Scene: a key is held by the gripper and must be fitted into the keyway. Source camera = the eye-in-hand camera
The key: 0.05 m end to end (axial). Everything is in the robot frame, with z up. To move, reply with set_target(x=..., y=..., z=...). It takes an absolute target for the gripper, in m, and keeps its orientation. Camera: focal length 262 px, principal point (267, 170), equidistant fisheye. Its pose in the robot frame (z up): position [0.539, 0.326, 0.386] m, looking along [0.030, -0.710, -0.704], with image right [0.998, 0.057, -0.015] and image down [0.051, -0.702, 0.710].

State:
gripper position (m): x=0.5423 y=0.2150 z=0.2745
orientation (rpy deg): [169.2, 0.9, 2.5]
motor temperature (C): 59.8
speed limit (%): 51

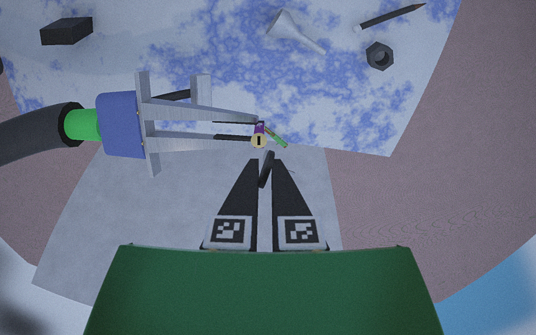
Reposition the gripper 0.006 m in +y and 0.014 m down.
set_target(x=0.5423, y=0.2210, z=0.2605)
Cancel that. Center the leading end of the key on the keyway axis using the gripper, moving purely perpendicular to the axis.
set_target(x=0.5368, y=0.2164, z=0.2740)
